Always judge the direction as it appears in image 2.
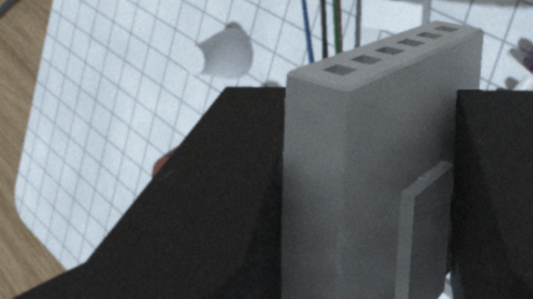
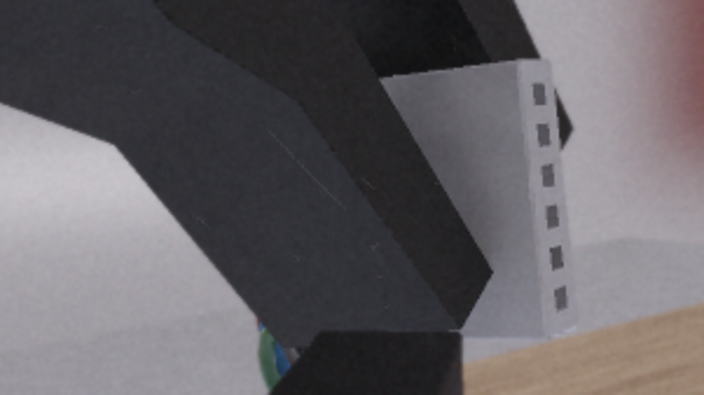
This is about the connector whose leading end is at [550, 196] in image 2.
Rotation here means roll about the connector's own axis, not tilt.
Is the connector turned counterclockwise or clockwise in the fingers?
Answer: clockwise

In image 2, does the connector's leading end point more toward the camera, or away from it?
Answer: toward

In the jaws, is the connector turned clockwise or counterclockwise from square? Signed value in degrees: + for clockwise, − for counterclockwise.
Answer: 31.9
